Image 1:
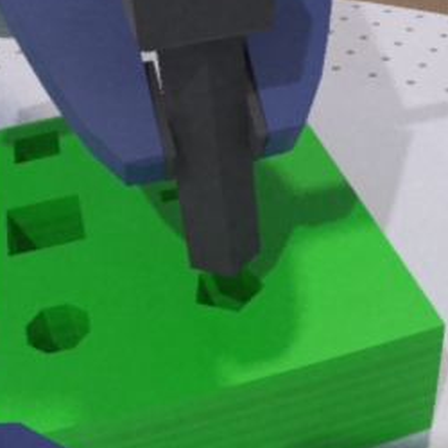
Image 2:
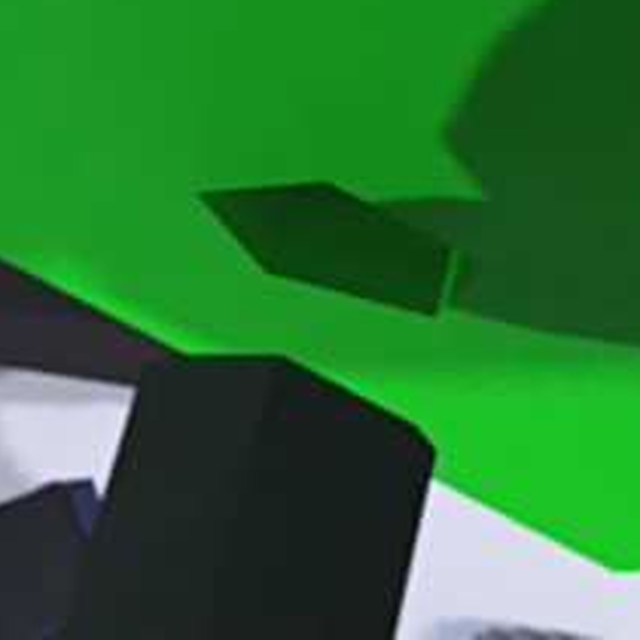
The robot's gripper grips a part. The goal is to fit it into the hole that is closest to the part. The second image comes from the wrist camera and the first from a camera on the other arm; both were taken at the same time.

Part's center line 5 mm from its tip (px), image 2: [265, 516]
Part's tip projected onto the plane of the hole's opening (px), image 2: [336, 246]
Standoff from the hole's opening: 7 mm
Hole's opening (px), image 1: [227, 286]
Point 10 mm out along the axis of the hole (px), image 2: [283, 463]
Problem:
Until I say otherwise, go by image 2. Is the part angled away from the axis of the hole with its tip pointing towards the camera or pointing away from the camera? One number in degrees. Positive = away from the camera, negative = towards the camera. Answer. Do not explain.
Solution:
0
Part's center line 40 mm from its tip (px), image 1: [197, 44]
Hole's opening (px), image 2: [339, 247]
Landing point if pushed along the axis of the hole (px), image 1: [227, 287]
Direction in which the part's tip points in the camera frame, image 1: [0.02, 0.80, 0.60]
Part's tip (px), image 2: [295, 402]
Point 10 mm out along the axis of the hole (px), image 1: [222, 243]
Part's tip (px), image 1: [223, 256]
